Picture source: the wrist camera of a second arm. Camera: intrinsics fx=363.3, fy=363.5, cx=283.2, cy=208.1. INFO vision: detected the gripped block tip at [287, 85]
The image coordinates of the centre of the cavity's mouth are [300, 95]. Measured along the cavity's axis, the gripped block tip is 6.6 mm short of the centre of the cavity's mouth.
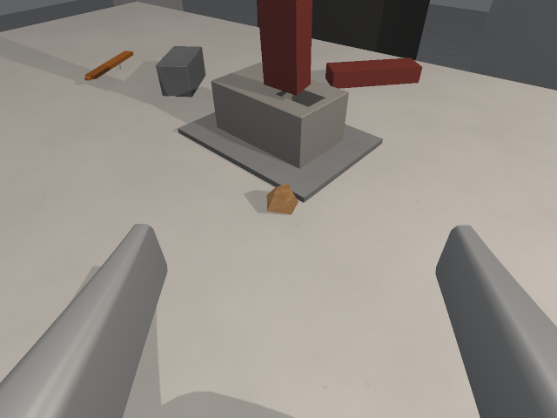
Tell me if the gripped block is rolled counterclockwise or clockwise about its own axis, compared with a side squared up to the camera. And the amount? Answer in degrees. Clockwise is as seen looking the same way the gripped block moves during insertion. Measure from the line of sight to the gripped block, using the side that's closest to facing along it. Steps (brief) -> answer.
Across its tip, its midline runs from [272, 80] to [302, 90]
Square to the camera, that would run from [268, 86] to [305, 84]
So it's rolled about 36° clockwise
Final answer: clockwise, 36 deg
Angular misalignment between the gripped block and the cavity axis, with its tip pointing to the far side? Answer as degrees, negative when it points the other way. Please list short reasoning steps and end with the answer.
If it were straight, the gripped block would be seen about 68° from end-on
It's seen about 61° from end-on
Its rear end leans 68 - 61 = 7° to the near side, so its tip points to the far side
Final answer: 7
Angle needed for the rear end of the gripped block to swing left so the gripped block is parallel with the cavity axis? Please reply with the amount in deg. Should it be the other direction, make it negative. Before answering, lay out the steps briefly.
Tip at [287, 85]
30 mm back along its center line: [285, 34]
If it were straight, that would be at [287, 32]
The difference has a component of 1.8 px left
At about 1.81 px/mm, that's 1.8 / 1.81 = 1.0 mm
Its rear end leans asin(1.0 / 30) = 2° that way, so its tip points right
Final answer: -2
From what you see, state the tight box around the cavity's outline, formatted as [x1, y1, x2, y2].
[275, 85, 325, 106]
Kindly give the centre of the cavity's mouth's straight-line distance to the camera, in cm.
23.6 cm
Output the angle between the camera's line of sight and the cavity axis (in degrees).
66 deg
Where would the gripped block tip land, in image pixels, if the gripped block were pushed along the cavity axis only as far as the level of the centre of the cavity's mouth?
[287, 95]
